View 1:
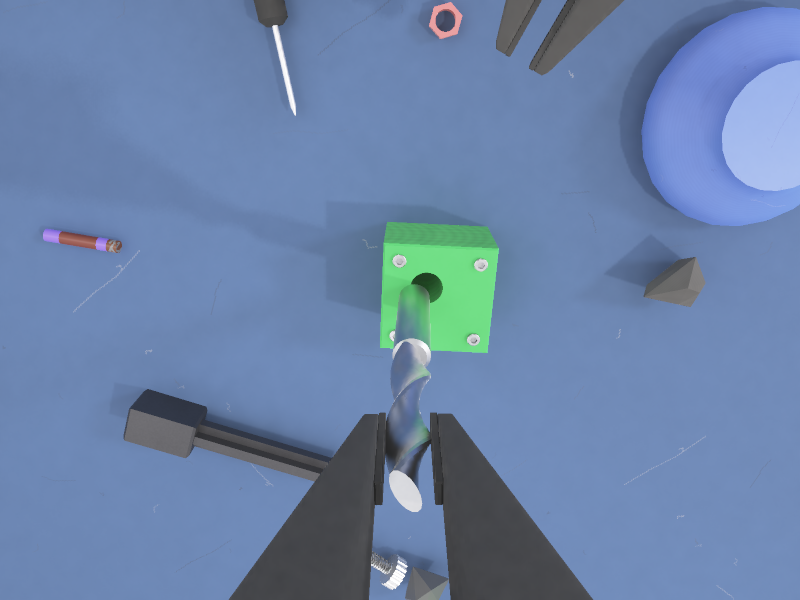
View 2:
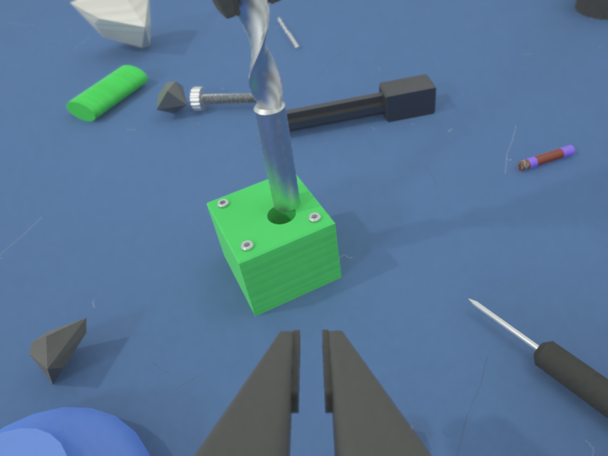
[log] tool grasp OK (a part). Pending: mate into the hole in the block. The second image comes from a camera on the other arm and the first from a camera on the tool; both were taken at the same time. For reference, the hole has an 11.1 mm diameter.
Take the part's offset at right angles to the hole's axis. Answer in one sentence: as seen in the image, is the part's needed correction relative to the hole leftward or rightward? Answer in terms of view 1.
Its needed correction is rightward.
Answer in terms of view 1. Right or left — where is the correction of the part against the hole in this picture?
Right
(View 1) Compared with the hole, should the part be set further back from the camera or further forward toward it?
Further forward
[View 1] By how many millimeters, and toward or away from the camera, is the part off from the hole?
3.0 mm away from the camera.
